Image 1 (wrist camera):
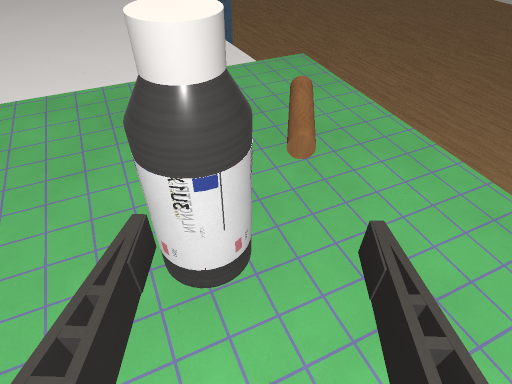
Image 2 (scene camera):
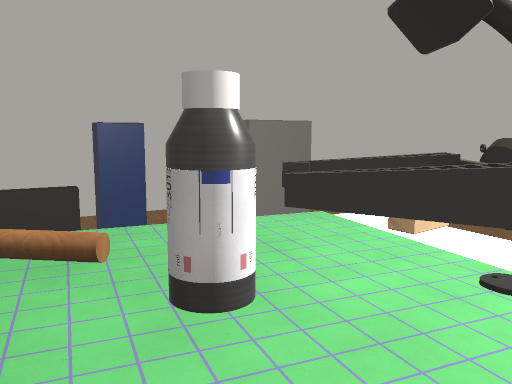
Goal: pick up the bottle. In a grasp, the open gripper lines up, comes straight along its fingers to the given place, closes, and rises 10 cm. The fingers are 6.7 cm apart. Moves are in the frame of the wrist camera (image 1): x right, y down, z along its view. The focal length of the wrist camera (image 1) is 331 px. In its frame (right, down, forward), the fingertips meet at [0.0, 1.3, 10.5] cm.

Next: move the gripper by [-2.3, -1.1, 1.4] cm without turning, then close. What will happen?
A finger catches its edge, and pushes it aside.

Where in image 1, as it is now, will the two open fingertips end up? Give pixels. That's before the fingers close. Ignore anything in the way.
[98, 197] and [285, 202]

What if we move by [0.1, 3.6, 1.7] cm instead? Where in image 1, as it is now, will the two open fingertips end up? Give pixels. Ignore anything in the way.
[170, 324] and [352, 329]

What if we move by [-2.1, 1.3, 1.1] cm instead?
[100, 263] and [292, 269]
